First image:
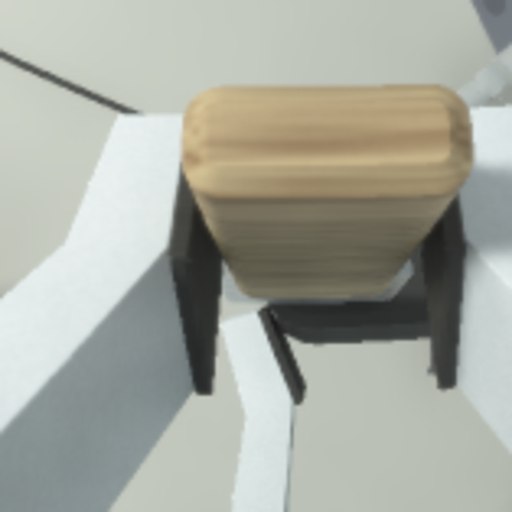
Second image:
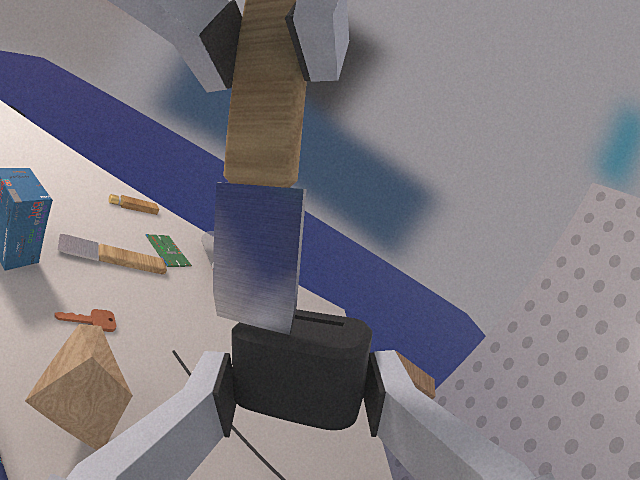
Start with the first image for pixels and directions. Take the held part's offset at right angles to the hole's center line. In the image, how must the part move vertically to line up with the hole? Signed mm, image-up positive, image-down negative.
+17.4 mm

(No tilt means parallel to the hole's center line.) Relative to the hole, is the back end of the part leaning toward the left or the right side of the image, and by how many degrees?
Toward the right side, 3 degrees

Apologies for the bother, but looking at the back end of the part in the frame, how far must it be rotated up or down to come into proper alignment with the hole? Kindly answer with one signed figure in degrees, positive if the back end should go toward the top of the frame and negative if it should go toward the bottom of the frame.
+3°

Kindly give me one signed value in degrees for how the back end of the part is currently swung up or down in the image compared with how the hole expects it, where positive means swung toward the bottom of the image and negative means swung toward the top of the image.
+3°

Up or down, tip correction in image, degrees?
Down 3°

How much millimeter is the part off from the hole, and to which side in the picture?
10.2 mm to the left
